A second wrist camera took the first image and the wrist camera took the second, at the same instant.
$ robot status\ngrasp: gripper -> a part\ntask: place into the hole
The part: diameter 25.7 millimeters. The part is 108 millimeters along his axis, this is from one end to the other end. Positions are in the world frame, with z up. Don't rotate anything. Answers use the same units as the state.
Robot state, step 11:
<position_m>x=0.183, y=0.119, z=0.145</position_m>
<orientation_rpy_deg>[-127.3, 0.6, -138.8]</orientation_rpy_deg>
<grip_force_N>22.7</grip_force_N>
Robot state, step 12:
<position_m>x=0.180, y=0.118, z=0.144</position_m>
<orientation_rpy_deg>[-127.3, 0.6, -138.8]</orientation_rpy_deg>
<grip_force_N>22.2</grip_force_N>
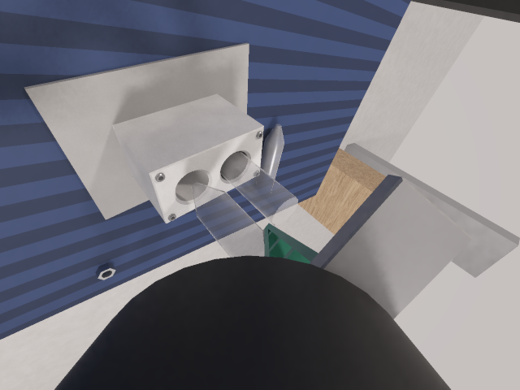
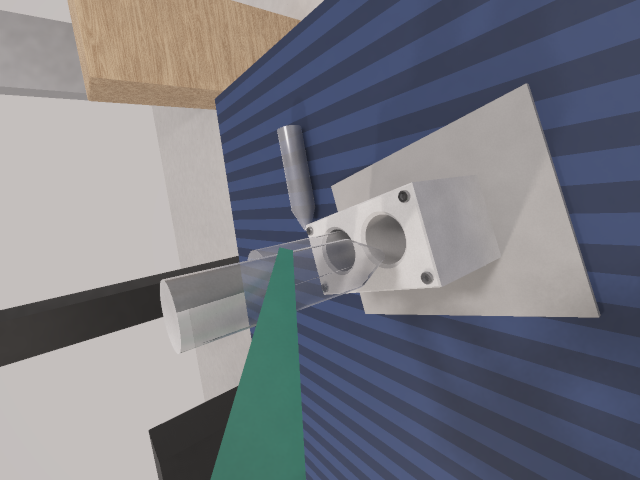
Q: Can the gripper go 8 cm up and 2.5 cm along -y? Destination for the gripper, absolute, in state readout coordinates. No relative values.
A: x=0.180, y=0.093, z=0.224
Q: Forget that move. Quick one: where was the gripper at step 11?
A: x=0.183, y=0.119, z=0.145
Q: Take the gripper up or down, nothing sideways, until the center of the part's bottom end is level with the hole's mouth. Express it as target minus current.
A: x=0.000, y=0.000, z=-0.006
